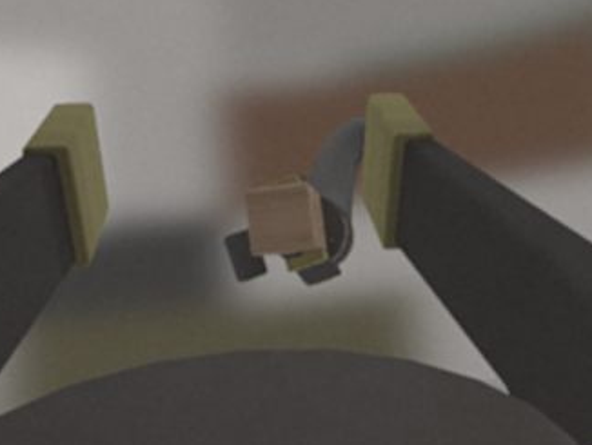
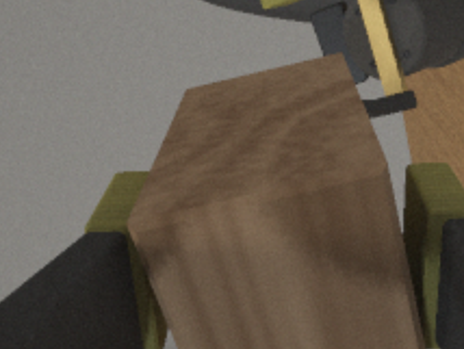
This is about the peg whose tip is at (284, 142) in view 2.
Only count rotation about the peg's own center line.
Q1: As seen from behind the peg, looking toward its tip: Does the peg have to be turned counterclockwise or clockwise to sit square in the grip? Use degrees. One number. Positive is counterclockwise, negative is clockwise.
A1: -12

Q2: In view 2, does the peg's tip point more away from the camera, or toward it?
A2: Away

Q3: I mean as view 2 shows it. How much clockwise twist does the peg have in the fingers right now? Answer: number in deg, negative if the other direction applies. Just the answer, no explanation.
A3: -12

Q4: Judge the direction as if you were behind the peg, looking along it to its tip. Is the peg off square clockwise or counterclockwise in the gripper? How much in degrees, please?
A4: Counterclockwise, 12 deg
